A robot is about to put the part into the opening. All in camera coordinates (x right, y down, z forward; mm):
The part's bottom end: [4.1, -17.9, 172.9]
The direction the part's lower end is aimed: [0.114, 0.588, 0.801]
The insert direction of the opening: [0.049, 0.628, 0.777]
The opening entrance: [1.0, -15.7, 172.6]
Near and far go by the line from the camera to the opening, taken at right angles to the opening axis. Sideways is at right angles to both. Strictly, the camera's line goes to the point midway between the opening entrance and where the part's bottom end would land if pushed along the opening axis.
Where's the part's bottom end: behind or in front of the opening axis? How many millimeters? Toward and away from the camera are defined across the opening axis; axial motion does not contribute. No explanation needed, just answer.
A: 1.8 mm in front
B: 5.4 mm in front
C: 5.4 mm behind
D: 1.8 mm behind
D
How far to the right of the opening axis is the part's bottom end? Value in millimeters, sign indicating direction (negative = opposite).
3.2
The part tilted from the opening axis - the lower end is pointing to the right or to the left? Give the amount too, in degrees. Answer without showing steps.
right, 4°
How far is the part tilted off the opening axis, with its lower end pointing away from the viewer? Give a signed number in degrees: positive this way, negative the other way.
3
